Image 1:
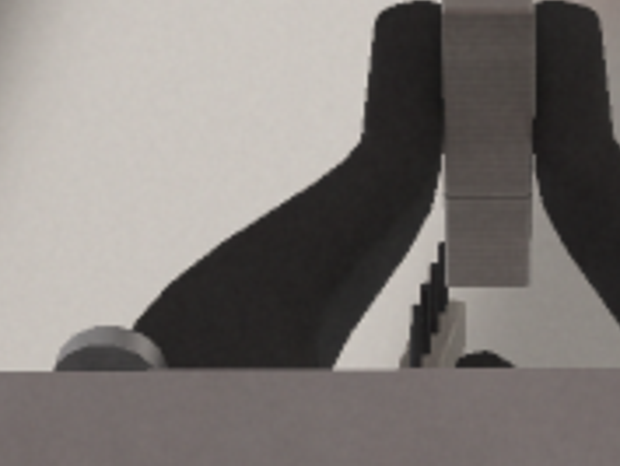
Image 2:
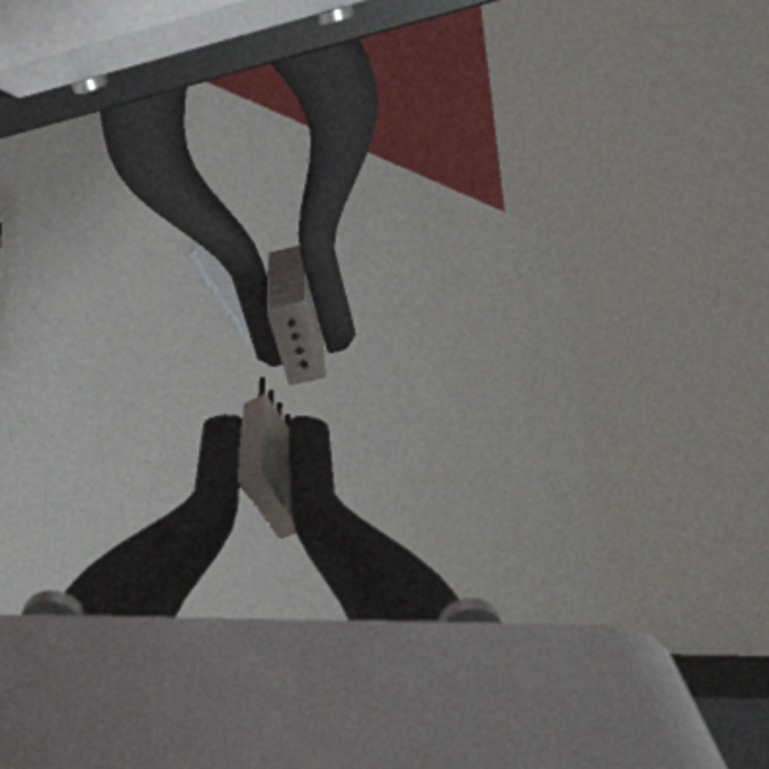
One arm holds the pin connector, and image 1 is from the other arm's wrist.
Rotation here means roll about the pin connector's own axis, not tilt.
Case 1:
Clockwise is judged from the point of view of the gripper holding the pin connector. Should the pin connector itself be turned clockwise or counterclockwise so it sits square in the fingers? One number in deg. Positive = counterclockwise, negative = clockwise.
-31
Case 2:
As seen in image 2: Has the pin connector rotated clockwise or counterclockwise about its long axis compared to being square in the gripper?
Counterclockwise
